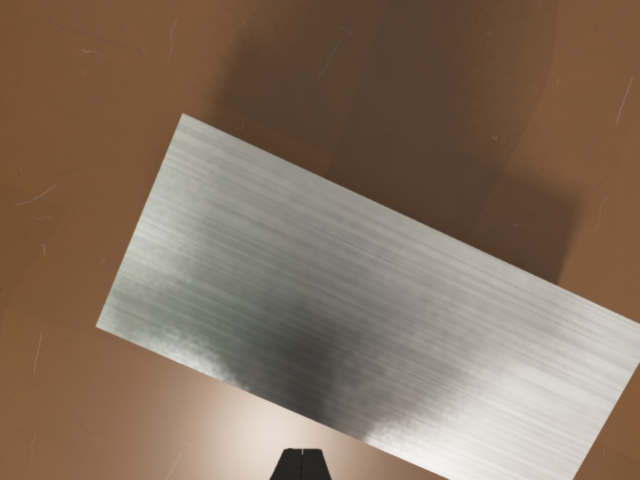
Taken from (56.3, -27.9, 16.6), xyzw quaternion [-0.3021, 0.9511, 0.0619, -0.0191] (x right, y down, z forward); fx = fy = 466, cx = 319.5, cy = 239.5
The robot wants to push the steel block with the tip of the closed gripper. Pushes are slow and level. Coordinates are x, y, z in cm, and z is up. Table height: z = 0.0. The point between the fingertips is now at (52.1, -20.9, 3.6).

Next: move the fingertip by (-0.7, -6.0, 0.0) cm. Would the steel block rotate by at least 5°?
Yes

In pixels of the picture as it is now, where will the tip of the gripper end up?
(441, 309)

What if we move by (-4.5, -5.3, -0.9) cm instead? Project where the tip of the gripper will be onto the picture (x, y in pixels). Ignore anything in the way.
(518, 385)

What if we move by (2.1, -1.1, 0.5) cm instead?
(263, 395)
